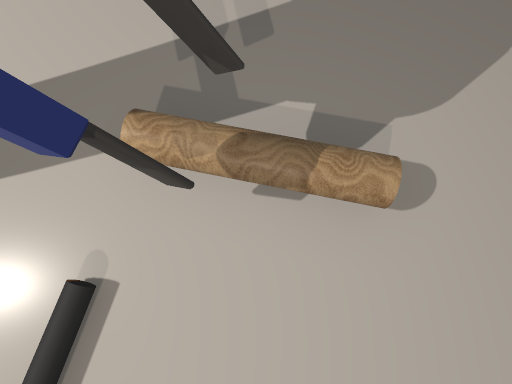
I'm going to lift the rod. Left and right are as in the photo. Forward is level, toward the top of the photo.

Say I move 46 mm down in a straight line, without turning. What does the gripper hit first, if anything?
The table
